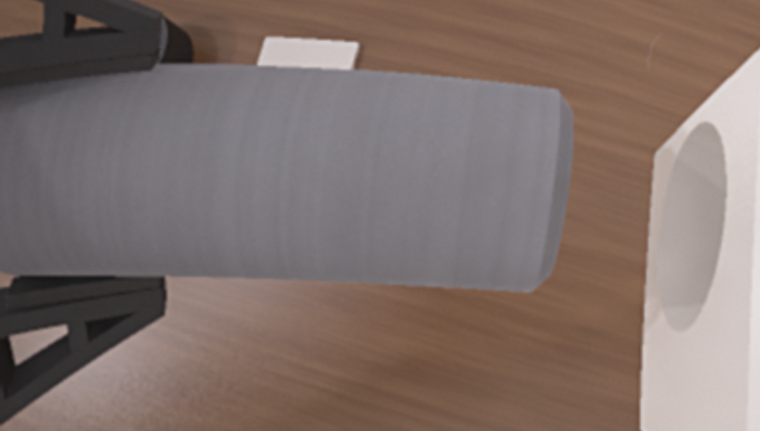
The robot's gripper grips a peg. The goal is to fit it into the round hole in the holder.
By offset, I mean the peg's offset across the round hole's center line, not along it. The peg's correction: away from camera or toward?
Toward the camera.
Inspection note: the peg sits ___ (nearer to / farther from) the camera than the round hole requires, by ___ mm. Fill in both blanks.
Farther from, 6.5 mm
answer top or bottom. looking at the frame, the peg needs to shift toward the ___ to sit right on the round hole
bottom
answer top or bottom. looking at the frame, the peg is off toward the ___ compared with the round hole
top
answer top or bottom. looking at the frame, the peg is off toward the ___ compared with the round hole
top
